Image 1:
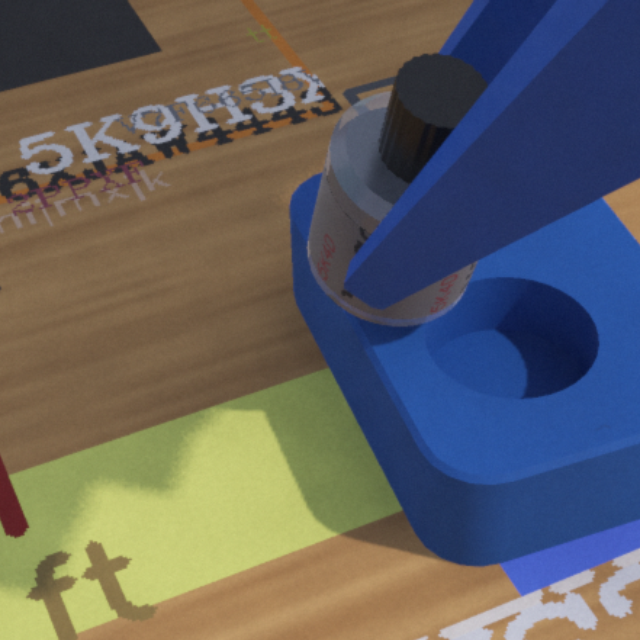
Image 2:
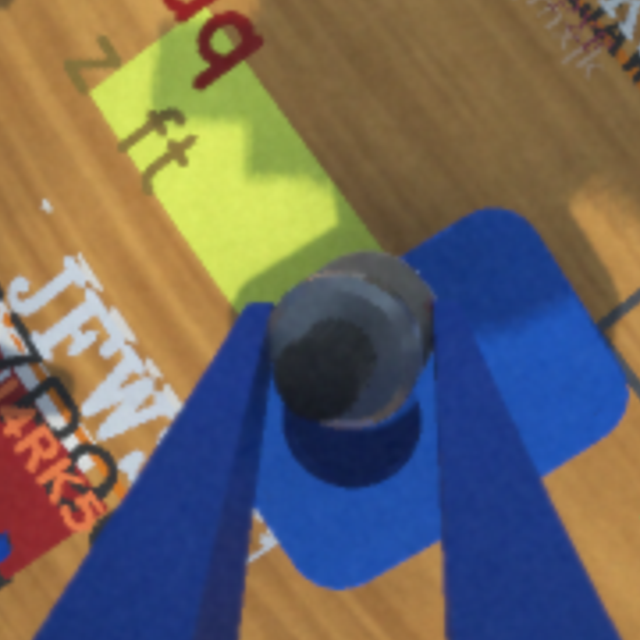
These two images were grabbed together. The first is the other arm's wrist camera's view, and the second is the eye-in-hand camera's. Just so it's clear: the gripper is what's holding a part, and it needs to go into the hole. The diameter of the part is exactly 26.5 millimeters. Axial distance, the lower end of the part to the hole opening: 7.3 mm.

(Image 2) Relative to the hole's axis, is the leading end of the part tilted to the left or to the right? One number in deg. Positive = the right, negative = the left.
10
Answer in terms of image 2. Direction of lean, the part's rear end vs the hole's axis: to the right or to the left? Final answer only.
left
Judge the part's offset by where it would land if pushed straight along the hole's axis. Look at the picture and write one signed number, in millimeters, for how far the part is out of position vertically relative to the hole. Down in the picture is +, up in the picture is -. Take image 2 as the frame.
-21.4 mm
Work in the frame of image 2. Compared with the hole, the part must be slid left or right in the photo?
Left
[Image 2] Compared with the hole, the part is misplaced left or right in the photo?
Right
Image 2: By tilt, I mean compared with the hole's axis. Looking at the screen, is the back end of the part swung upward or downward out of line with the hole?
downward
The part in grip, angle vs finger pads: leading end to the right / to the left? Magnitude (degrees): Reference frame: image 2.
right, 10°
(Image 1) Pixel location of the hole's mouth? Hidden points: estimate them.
(511, 335)
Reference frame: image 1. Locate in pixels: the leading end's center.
(386, 264)
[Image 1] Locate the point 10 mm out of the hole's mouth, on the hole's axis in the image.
(517, 288)
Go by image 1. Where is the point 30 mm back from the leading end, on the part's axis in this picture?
(428, 135)
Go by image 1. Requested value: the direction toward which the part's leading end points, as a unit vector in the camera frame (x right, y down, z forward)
[-0.18, 0.43, 0.88]
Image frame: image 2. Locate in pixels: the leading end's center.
(372, 316)
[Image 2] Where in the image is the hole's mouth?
(351, 421)
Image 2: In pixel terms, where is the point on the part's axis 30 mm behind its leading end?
(331, 363)
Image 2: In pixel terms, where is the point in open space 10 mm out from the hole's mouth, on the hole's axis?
(347, 429)
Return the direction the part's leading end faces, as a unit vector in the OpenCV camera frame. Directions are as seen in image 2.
[0.16, -0.09, 0.98]
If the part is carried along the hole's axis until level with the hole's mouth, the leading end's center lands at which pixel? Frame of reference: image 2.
(374, 315)
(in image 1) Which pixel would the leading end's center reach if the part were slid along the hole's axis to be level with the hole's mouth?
(386, 298)
